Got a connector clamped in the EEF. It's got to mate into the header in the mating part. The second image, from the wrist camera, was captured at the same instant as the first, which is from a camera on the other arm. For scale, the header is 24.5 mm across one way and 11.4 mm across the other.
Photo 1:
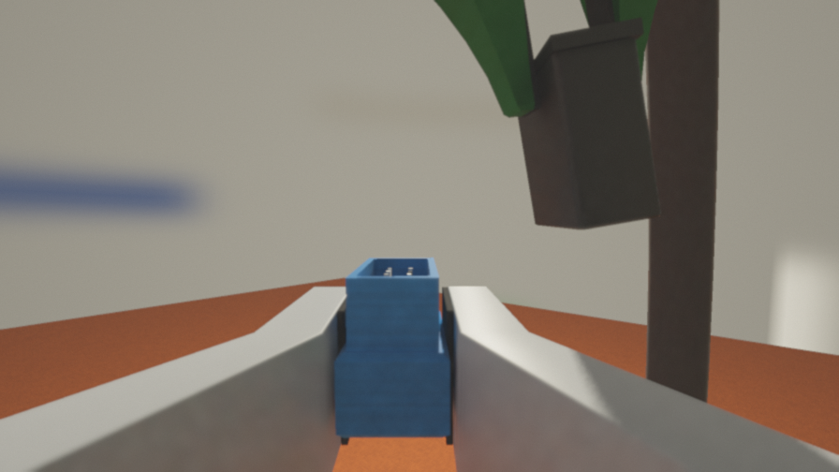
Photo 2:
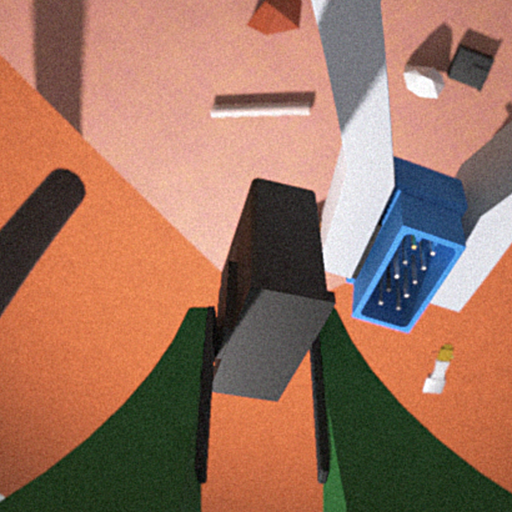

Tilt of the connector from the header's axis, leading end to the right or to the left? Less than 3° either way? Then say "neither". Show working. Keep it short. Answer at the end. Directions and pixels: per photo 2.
Leading end at (265, 236)
20 mm back along its center line: (265, 325)
If it were straight, that would be at (243, 319)
The difference has a component of 21.6 px to the right
At about 6.66 px/mm, that's 21.6 / 6.66 = 3.2 mm
Its tail end leans asin(3.2 / 20) = 9° that way, so its leading end points to the left
=> left

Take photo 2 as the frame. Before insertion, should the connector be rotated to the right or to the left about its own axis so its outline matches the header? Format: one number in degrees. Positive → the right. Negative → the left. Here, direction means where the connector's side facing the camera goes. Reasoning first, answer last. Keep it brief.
Across its leading end, its midline runs from (235, 229) to (294, 242)
Matched to the header, that would run from (234, 230) to (295, 241)
So it's rolled about 2° to the right
=> -2

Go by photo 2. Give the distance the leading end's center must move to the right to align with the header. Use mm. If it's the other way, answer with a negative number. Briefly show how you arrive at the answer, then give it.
Leading end at (265, 236), header at (406, 284)
Gap along the axis ≈ 8.0 mm
Pushed straight in, it lands at (272, 209)
Its miss has a component of 140.0 px to the left
Scale that way ≈ 5.13 px/mm
Offset = 140.0 / 5.13 = 27.3 mm
=> 27.3

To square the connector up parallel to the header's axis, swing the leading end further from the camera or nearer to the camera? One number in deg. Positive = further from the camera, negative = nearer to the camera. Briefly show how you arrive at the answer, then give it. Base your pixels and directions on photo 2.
Leading end at (265, 236)
20 mm back along its center line: (265, 325)
If it were straight, that would be at (243, 319)
The difference has a component of 4.7 px further from the camera
At about 4.53 px/mm, that's 4.7 / 4.53 = 1.0 mm
Its tail end leans asin(1.0 / 20) = 3° that way, so its leading end points nearer to the camera
=> 3

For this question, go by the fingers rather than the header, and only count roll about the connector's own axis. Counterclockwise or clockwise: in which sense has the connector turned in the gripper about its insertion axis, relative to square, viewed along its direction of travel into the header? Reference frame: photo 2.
Clockwise

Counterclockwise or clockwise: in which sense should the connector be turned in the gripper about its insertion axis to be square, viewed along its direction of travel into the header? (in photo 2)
Counterclockwise

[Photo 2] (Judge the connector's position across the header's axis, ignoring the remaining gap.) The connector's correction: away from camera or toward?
Away from the camera.

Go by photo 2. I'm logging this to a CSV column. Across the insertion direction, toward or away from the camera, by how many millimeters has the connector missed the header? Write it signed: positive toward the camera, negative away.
16.3

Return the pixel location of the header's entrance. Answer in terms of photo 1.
(397, 265)

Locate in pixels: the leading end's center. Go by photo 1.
(586, 221)

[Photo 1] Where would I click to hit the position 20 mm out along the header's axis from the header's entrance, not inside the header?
(396, 154)

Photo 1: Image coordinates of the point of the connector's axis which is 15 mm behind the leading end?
(572, 128)

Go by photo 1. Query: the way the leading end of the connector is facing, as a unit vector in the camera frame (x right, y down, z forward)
[0.17, 0.98, 0.05]

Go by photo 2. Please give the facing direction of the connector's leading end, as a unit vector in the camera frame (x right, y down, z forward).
[0.00, -0.68, 0.73]

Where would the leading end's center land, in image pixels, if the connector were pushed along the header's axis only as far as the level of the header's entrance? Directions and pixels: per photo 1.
(585, 271)
